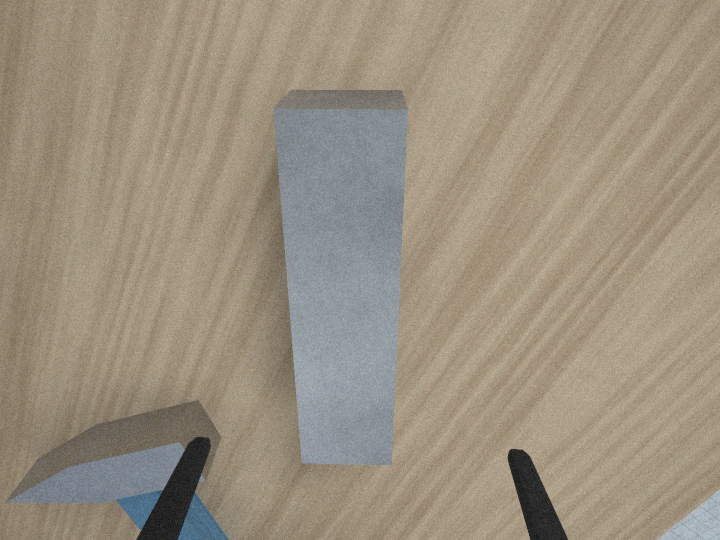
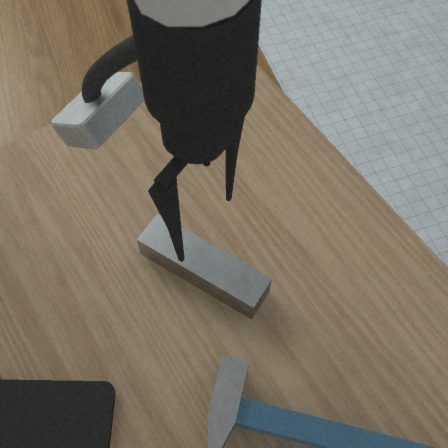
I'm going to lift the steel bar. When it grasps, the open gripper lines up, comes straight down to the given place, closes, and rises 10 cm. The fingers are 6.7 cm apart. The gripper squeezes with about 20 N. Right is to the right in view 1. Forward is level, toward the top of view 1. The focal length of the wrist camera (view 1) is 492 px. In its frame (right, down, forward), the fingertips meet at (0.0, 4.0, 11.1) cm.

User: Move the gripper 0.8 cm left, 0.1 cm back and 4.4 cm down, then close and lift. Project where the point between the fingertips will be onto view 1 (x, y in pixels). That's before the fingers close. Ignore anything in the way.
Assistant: (336, 333)

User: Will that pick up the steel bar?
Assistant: No
